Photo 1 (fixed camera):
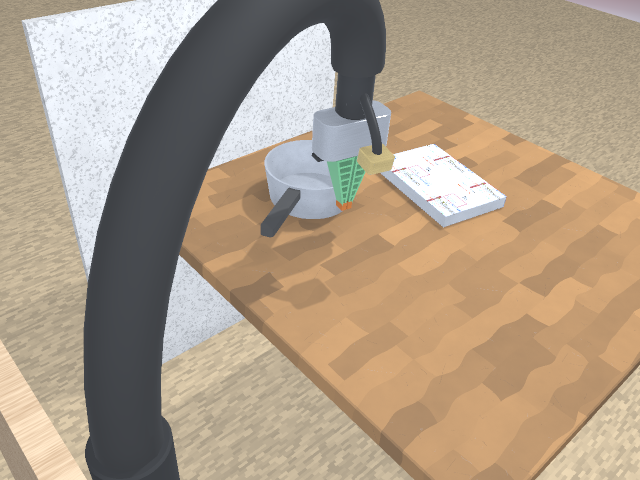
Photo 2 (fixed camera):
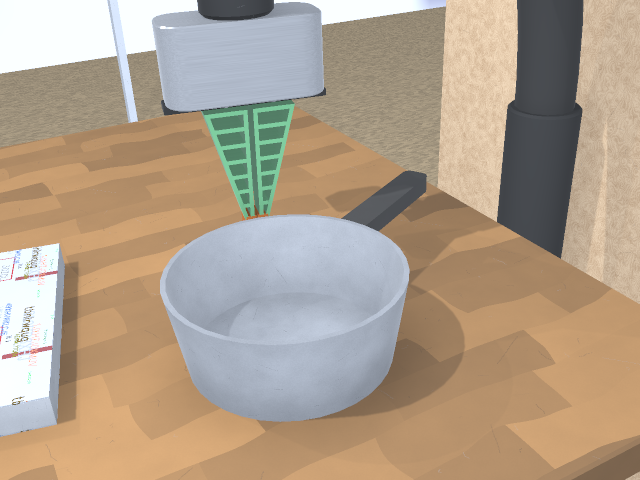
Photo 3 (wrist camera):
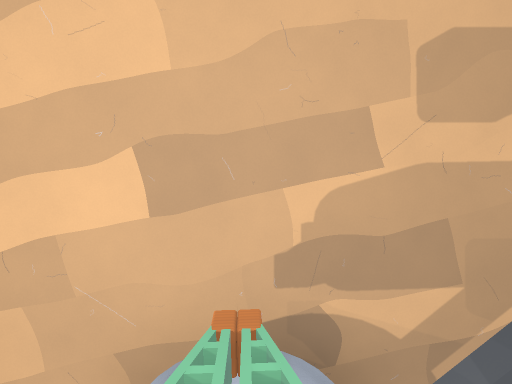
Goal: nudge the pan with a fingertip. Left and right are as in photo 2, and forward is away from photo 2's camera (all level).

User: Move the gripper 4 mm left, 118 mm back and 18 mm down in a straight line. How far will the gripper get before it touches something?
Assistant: About 19 mm
